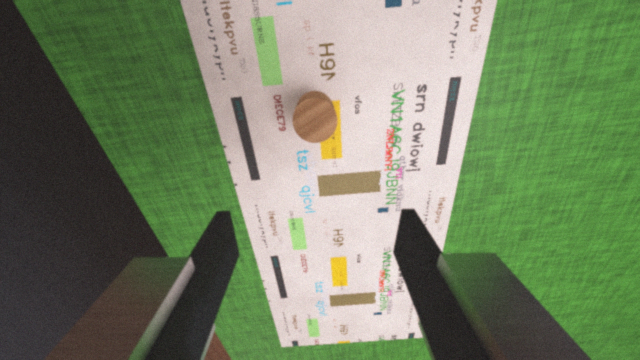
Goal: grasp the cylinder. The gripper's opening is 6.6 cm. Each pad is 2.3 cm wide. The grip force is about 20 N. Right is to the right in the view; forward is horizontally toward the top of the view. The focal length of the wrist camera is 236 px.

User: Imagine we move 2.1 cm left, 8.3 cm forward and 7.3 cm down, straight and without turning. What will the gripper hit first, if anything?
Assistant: Nothing
